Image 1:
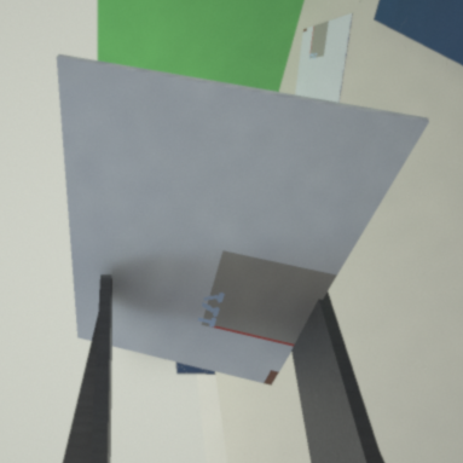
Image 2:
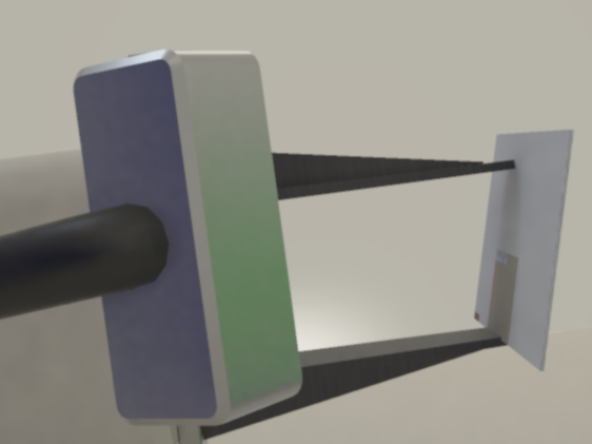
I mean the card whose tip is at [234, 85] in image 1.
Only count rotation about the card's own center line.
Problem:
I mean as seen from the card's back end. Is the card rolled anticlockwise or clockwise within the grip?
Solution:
Anticlockwise
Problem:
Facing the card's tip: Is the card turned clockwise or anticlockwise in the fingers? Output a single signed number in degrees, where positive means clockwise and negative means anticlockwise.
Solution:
14
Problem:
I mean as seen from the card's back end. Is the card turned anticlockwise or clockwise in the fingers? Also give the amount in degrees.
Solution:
14 degrees anticlockwise
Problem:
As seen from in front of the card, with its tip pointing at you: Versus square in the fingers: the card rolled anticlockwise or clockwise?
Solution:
Clockwise
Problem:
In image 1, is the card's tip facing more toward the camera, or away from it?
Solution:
Toward
